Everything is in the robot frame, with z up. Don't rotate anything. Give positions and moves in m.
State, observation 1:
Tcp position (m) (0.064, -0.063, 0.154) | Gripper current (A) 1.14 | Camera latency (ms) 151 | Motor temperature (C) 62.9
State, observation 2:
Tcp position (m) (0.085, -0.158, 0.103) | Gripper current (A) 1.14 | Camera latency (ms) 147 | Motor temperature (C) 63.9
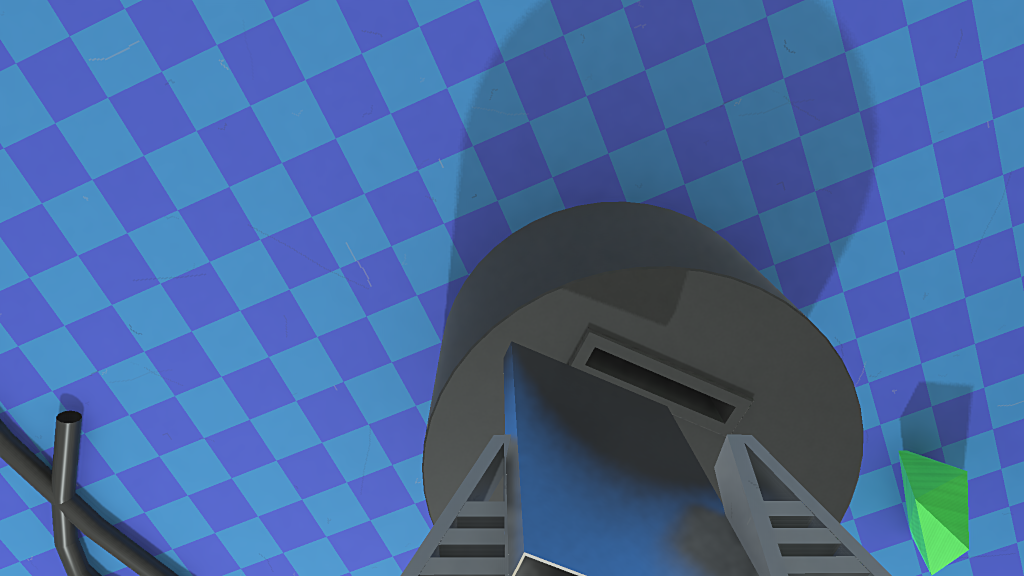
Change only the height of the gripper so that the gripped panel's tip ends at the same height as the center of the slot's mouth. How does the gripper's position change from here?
(0.000, 0.000, -0.011)
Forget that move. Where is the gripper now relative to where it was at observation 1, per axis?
(0.021, -0.095, -0.051)
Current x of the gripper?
0.085
